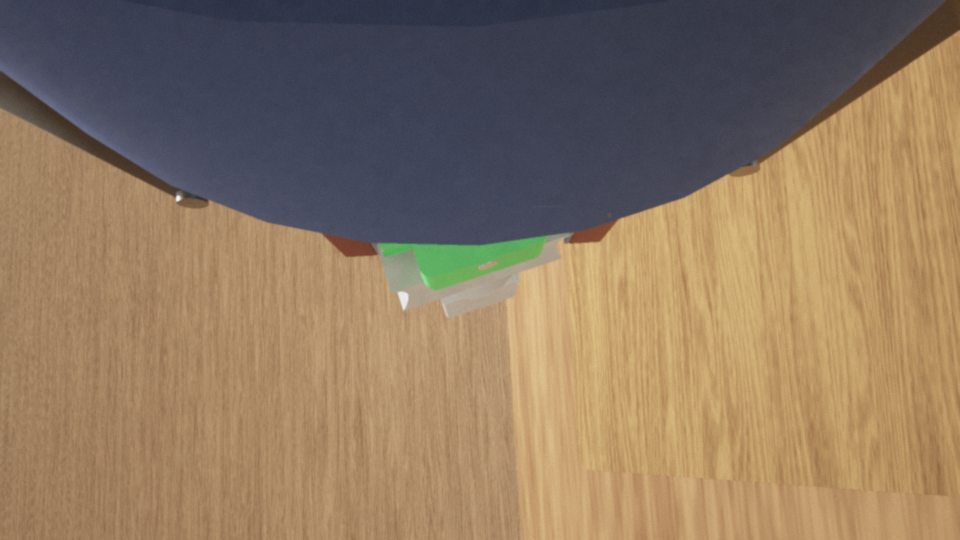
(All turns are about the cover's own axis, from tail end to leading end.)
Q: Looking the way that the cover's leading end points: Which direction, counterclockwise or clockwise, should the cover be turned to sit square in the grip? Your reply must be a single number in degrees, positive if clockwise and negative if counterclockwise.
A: 15
